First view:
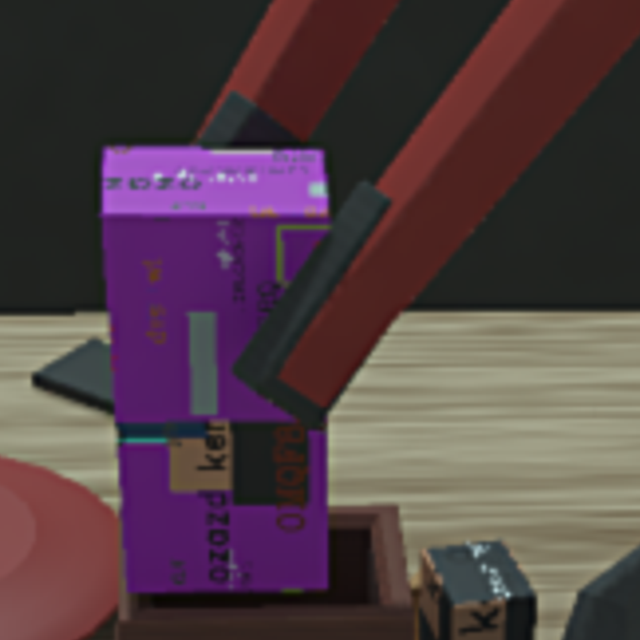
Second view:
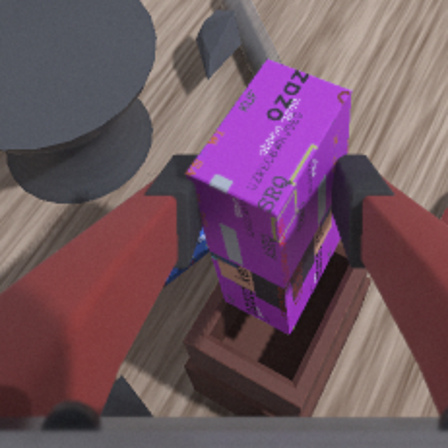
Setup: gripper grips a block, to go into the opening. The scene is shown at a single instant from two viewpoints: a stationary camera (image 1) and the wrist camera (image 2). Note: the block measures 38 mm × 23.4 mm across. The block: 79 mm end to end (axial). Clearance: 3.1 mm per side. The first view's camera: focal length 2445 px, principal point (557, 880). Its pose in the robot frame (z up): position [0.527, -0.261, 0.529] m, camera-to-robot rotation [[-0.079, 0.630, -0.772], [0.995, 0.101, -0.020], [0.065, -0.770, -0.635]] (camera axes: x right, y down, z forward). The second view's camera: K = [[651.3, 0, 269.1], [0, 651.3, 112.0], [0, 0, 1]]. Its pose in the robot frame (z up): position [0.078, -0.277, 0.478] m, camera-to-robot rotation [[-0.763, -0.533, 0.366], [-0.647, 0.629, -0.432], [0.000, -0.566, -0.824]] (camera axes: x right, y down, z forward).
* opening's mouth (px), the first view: (263, 559)
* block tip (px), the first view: (226, 555)
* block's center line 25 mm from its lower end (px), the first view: (223, 447)
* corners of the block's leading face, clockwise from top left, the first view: (129, 522), (319, 520), (325, 589), (128, 592)
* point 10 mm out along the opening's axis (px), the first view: (263, 515)
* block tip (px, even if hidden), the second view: (285, 267)
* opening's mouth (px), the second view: (282, 294)
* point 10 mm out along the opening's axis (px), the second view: (283, 283)
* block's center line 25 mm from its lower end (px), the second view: (281, 233)
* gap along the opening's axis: 3 mm
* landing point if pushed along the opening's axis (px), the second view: (285, 271)
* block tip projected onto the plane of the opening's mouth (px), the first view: (226, 568)
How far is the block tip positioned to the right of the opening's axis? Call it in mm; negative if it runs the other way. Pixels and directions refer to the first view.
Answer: -7
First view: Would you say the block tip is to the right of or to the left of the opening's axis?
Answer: left
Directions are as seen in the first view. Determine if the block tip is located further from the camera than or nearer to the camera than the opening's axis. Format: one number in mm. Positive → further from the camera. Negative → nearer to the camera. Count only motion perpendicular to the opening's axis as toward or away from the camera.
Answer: -3
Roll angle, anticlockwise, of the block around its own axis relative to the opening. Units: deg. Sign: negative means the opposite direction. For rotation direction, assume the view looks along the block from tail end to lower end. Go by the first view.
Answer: -1
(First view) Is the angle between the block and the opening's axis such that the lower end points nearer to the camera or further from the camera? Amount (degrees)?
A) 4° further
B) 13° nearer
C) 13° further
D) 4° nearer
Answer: A
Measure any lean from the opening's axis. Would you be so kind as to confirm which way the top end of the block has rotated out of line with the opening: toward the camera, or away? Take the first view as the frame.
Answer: Toward
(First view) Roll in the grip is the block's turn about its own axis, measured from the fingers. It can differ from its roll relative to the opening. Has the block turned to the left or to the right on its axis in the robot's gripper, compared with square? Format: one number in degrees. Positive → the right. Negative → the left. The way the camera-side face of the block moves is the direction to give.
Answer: -29
